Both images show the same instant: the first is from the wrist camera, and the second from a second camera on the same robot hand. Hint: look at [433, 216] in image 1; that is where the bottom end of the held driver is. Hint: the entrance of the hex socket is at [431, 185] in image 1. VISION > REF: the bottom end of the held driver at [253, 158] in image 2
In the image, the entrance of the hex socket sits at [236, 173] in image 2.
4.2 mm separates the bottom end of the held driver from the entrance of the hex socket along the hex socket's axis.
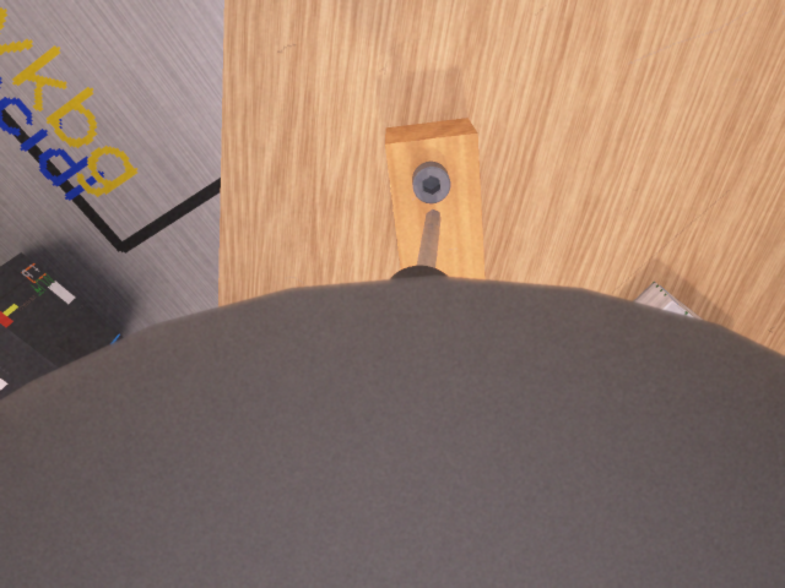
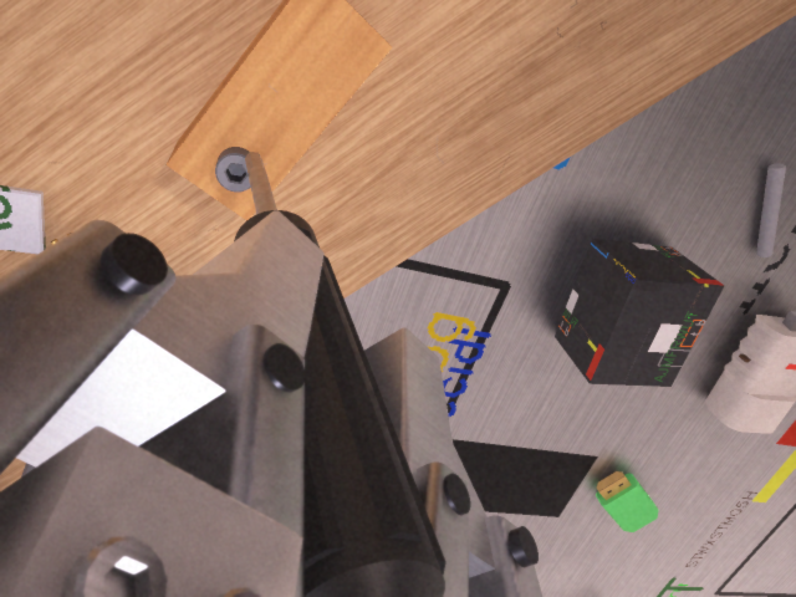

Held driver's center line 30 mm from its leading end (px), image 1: [425, 268]
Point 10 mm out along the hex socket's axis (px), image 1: [434, 197]
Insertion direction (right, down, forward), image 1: [0.00, -0.46, 0.89]
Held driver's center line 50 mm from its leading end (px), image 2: [280, 266]
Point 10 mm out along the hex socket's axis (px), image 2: [234, 187]
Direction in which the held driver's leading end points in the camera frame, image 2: [-0.29, -0.55, 0.78]
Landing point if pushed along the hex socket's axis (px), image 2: [253, 153]
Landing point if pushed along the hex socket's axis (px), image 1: [432, 210]
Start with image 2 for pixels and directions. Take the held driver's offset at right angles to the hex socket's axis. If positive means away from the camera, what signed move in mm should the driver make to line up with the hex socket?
+6 mm
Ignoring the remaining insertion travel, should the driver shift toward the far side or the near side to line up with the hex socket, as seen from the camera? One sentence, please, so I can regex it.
It should shift toward the far side.
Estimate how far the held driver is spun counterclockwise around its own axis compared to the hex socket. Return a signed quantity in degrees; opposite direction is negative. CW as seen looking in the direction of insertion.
3
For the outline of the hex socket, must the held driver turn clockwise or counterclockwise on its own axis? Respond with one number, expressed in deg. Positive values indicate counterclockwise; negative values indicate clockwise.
-3
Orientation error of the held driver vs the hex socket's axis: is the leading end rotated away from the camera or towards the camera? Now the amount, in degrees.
Towards, 2°
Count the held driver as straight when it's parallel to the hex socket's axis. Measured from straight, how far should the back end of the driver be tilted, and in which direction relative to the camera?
2°, toward the camera
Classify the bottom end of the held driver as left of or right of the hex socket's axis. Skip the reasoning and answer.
Right
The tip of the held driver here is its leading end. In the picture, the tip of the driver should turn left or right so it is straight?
right
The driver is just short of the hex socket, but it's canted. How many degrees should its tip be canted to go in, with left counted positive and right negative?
-7°
